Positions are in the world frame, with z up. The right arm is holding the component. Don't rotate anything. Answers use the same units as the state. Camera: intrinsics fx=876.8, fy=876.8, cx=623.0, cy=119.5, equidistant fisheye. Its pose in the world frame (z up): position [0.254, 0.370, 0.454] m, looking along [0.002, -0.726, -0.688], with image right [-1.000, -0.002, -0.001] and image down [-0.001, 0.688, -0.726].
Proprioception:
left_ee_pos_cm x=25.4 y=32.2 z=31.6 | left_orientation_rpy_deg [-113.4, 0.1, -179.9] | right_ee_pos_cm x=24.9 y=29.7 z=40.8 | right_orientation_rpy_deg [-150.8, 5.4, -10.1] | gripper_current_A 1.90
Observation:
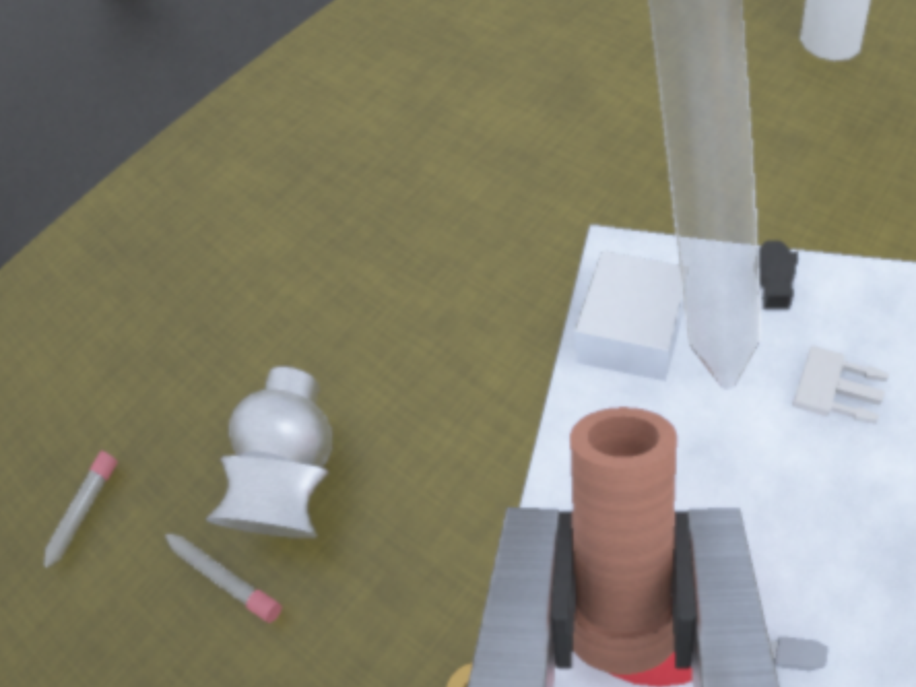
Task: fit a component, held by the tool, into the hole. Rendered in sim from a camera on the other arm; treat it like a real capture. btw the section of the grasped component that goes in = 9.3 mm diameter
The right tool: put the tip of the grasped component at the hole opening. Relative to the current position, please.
x=1.4 y=0.2 z=-1.2
